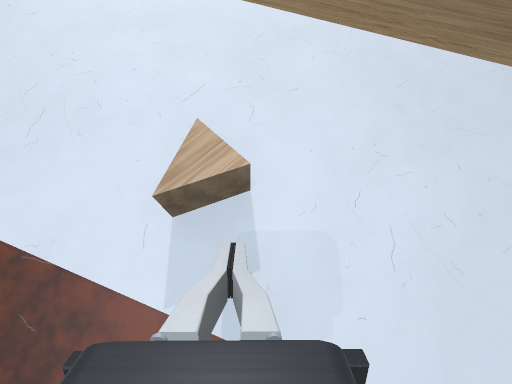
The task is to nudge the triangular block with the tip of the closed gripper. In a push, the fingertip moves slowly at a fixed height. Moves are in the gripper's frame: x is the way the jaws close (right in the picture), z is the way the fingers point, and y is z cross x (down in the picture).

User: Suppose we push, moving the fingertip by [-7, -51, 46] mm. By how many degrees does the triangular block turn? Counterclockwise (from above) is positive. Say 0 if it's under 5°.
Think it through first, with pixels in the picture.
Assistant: The push goes from [233, 256] to [227, 155].
In the picture, it goes mostly up.
The center of mass is at [206, 172]. Projected to the push's height, it's at [208, 179].
The push's line passes right of the center of mass.
Pushing up, right of the center of mass, turns it counterclockwise.
Answer: 54

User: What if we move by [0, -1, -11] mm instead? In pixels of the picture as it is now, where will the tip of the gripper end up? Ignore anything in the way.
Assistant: [232, 266]

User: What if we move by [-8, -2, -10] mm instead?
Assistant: [217, 262]
